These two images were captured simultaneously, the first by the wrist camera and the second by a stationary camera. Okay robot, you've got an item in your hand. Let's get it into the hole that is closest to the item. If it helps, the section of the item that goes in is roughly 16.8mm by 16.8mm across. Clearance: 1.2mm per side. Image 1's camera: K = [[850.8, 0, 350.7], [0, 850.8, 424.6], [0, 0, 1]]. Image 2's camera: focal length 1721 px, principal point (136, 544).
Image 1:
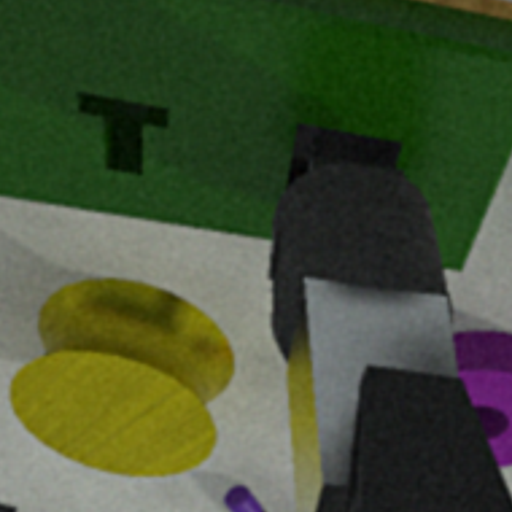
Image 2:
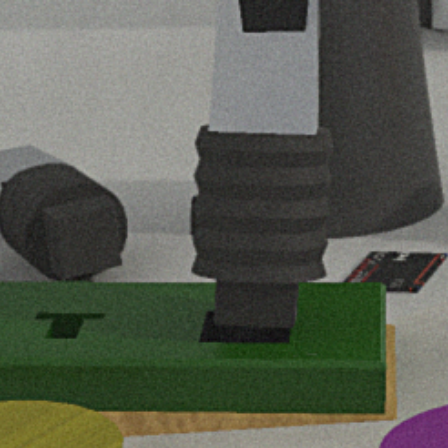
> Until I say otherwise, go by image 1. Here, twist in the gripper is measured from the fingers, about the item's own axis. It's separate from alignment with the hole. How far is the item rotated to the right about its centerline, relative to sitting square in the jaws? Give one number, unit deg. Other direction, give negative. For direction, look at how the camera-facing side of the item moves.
0

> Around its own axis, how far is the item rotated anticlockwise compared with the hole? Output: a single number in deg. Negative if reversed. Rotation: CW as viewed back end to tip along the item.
0

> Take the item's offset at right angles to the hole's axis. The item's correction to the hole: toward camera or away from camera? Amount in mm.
Toward camera, 3 mm.

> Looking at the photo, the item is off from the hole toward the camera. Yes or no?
No

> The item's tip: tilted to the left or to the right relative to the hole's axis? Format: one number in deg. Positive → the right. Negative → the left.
-4

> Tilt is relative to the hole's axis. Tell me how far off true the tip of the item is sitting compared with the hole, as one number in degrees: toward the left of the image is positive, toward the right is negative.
4°

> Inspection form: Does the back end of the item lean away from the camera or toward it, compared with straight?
The back end leans 9° toward the camera.

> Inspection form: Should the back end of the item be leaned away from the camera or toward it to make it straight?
The back end should be leaned 9° away from the camera.

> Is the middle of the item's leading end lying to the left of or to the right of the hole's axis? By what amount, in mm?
2 mm right

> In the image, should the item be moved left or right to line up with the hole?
Left
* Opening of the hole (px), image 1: (340, 176)
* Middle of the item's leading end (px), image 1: (349, 201)
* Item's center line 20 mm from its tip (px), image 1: (355, 262)
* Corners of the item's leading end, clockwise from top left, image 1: (314, 155), (400, 169), (381, 242), (300, 231)
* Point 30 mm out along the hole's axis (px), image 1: (336, 292)
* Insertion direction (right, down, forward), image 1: [0.01, -0.81, 0.58]
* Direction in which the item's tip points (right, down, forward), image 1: [-0.06, -0.71, 0.70]
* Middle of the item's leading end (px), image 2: (256, 319)
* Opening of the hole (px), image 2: (246, 326)
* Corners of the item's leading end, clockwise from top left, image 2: (222, 310), (295, 313), (292, 328), (216, 324)
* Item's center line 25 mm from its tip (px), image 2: (261, 200)
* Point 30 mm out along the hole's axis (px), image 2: (245, 190)
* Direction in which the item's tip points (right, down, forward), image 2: [-0.02, 0.94, 0.33]
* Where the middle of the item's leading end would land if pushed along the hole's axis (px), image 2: (256, 331)
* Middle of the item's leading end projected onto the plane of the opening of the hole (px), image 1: (349, 191)

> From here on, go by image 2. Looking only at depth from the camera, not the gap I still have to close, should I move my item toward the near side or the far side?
Toward the far side.

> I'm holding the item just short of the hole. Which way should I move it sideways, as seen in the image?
Left.

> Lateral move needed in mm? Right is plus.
-2 mm
